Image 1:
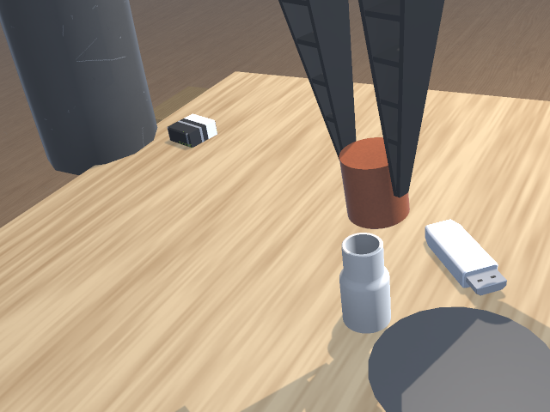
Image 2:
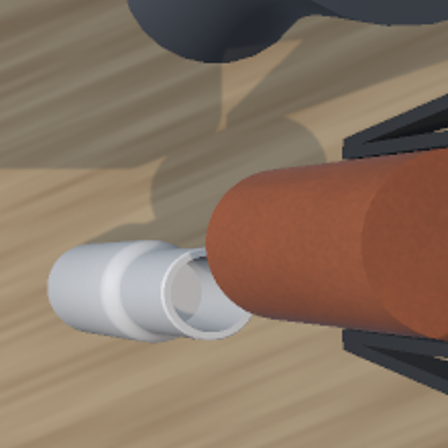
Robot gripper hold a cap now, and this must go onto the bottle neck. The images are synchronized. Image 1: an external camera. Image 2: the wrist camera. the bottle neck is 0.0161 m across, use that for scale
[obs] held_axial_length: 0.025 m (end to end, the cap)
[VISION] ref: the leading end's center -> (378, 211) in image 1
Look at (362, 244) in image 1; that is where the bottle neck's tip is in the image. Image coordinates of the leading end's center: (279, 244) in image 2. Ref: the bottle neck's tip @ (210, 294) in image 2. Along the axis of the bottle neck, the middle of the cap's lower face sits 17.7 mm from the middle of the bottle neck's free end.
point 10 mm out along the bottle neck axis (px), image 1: (360, 222)
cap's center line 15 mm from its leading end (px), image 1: (374, 176)
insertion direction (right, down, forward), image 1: [0.12, 0.84, 0.53]
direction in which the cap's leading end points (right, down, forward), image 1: [0.18, 0.83, 0.53]
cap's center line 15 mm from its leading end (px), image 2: (377, 244)
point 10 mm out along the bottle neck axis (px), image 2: (253, 296)
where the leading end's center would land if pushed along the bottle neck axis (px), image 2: (198, 247)
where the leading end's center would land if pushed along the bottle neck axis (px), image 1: (380, 250)
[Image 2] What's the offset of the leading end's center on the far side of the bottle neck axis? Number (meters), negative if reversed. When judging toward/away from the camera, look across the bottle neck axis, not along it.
-0.0017
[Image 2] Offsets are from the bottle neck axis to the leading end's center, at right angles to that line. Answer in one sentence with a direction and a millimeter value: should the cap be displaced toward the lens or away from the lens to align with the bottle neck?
It should be displaced 1.7 mm away from the lens.
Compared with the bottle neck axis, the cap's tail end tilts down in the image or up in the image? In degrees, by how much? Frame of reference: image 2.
2° down
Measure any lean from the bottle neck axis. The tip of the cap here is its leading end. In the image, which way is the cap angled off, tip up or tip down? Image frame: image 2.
Tip up
